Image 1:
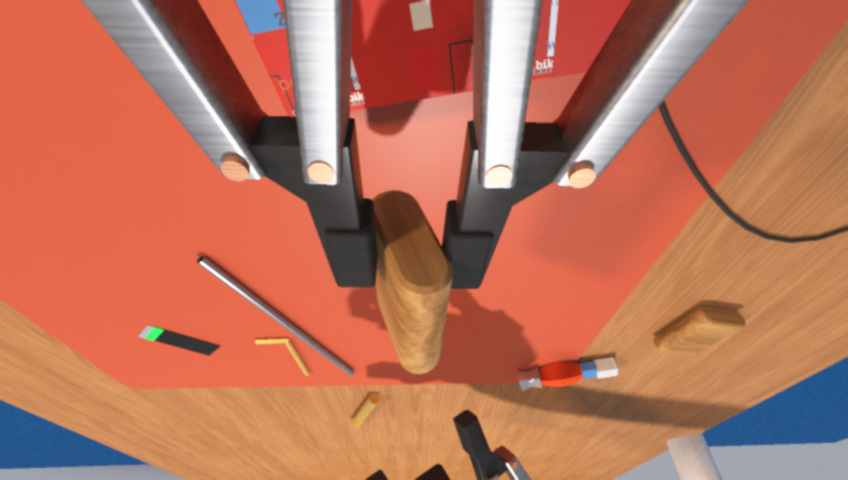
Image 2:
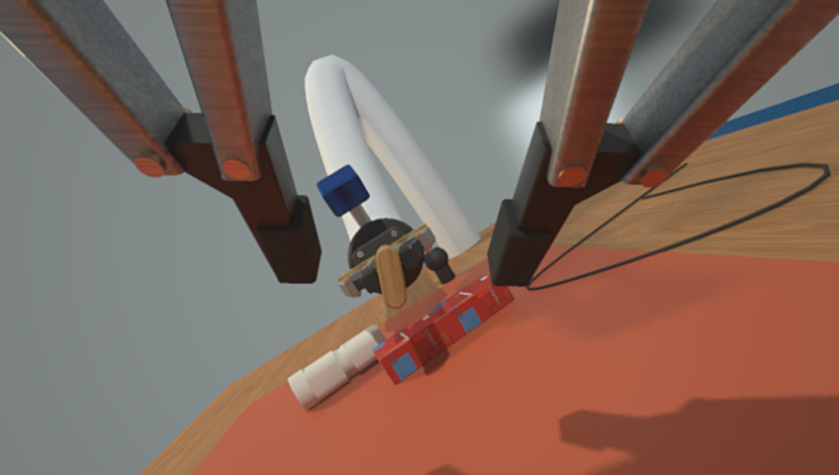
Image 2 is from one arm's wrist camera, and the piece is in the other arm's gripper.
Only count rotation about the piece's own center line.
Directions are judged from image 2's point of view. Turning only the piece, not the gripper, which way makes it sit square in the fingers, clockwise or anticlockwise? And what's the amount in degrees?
anticlockwise, 21°
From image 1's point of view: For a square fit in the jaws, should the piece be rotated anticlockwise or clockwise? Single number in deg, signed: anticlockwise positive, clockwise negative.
-21
